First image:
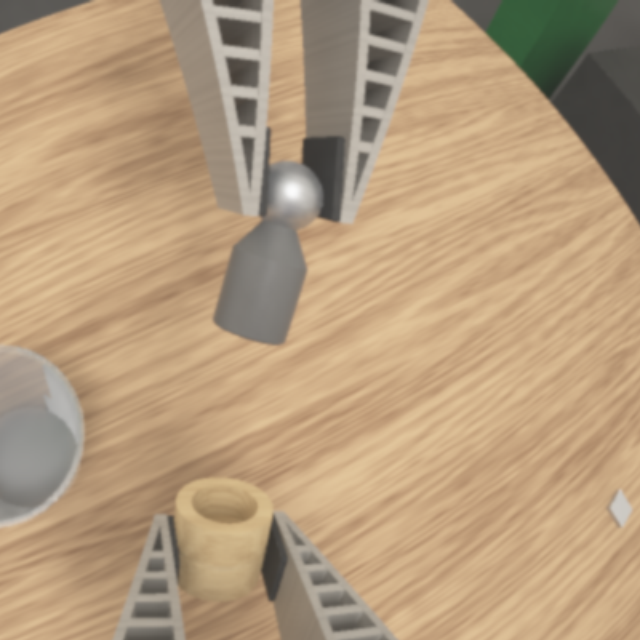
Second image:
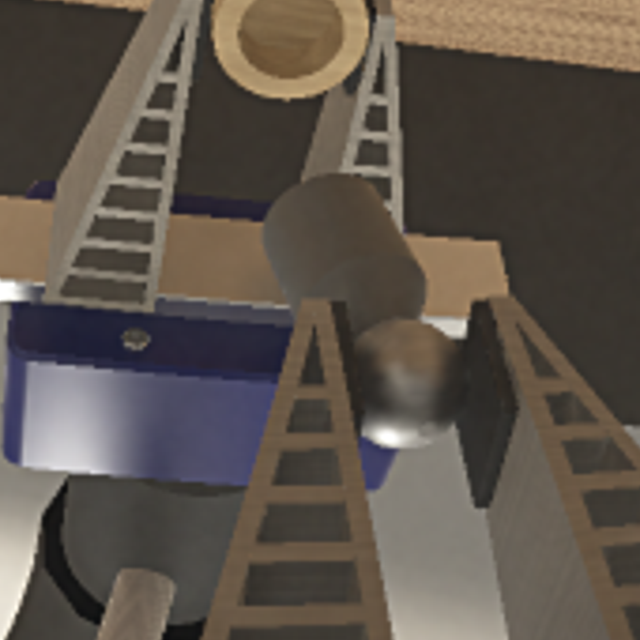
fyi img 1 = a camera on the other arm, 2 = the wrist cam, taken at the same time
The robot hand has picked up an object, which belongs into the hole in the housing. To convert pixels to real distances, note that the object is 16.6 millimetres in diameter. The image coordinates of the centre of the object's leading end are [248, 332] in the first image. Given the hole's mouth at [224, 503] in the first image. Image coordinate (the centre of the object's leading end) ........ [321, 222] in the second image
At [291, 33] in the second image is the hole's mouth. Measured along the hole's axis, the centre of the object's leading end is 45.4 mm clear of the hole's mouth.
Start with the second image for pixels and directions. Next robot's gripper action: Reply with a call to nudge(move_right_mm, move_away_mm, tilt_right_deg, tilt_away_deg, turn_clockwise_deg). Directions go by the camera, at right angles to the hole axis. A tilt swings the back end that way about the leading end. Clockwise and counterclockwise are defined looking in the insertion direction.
nudge(0.2, -1.8, -12, -3, 0)
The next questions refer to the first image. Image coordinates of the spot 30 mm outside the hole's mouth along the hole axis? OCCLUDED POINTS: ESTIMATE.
[238, 394]
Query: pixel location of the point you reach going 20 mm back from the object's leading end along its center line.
[274, 242]
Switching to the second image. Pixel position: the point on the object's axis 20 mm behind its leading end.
[373, 324]
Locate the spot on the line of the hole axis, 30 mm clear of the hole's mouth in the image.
[310, 142]
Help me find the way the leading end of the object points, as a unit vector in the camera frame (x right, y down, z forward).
[-0.23, -0.50, 0.83]
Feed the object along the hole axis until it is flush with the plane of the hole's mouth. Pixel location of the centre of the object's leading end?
[291, 43]
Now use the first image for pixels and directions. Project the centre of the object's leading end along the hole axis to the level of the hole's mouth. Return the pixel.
[227, 507]
